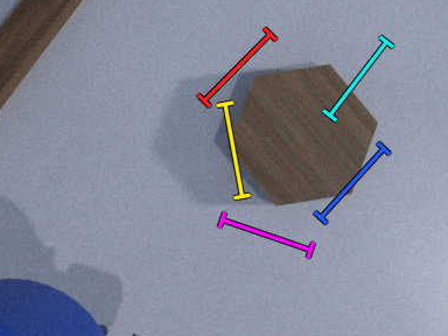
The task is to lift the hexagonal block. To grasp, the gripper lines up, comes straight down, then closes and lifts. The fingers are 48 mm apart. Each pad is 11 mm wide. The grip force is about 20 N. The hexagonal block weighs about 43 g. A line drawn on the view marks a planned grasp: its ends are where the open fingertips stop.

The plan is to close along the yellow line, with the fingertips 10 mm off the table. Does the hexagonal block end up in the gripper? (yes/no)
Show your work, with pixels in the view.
Open fingertips: [225, 104] and [242, 196]
Way in: clear.
The fingers overlap it by 9 mm from their tips.
They meet a corner or a slope.
That's too steep for friction to hold.
Answer: no
